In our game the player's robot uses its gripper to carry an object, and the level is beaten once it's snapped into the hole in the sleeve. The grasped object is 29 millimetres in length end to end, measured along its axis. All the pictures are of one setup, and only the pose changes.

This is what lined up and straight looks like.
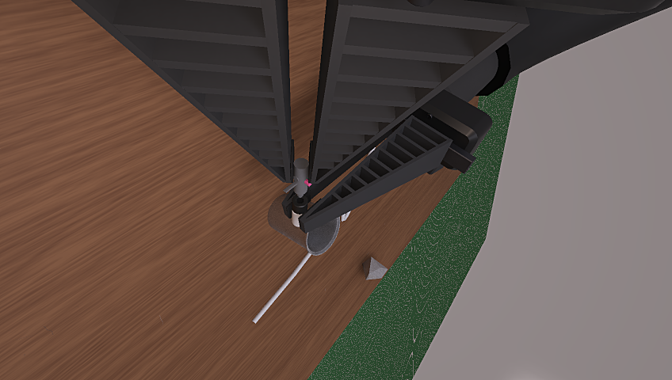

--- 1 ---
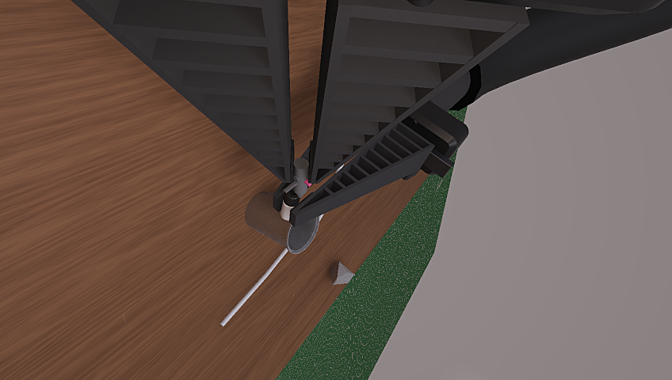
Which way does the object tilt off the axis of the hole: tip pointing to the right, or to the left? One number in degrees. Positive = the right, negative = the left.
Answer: 8

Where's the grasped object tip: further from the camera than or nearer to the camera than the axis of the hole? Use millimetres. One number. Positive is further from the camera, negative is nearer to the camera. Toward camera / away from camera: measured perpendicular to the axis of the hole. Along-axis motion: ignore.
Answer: -3.0
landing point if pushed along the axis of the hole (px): (299, 197)
